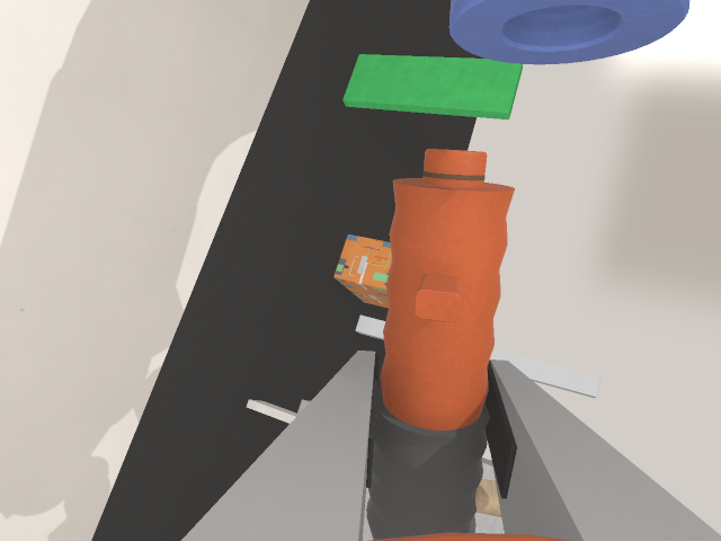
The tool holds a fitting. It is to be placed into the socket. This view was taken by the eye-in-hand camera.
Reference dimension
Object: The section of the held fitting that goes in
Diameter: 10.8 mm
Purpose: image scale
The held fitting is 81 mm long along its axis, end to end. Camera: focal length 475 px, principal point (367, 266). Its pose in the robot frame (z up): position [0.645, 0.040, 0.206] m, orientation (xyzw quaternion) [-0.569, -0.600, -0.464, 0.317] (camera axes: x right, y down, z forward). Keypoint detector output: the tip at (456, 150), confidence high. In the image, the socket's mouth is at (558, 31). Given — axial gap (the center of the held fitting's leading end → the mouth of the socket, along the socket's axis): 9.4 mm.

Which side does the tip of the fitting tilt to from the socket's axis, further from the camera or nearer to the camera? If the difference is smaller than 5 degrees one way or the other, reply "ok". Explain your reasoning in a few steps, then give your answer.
Tip at (456, 150)
50 mm back along its center line: (431, 403)
If it were straight, that would be at (436, 423)
The difference has a component of 15.9 px further from the camera
At about 2.08 px/mm, that's 15.9 / 2.08 = 7.6 mm
Its back end leans asin(7.6 / 50) = 9° that way, so its tip points nearer to the camera
Answer: nearer
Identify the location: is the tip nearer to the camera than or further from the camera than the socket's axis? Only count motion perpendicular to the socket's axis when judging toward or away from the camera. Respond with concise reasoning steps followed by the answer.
Tip at (456, 150), socket at (558, 31)
Gap along the axis ≈ 9.4 mm
Pushed straight in, it lands at (460, 95)
Its miss has a component of 59.5 px further from the camera
Scale that way ≈ 2.16 px/mm
Offset = 59.5 / 2.16 = 27.5 mm
Answer: further
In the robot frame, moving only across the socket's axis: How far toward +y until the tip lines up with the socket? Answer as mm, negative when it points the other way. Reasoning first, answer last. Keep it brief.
Move to the right ≈ 12.2 mm, along [-0.10, 0.15, 0.98]
Move further from the camera ≈ -27.5 mm, along [0.02, 0.99, -0.15]
y: 12.2 × 0.15 + -27.5 × 0.99 = -25.4 mm
Answer: -25.4
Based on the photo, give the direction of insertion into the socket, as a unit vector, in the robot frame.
[-0.99, 0.00, -0.11]
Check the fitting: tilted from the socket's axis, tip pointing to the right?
yes
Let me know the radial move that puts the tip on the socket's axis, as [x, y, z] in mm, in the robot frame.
[-1.7, -25.3, 16.3]
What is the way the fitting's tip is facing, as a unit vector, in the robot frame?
[-0.99, -0.15, -0.05]
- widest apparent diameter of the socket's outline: 120 px
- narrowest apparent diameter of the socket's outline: 42 px
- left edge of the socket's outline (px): (501, 33)
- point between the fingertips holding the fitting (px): (429, 377)
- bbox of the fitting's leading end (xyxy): [426, 148, 485, 152]
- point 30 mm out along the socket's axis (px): (533, 297)
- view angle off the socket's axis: 70 degrees
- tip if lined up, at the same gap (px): (550, 118)
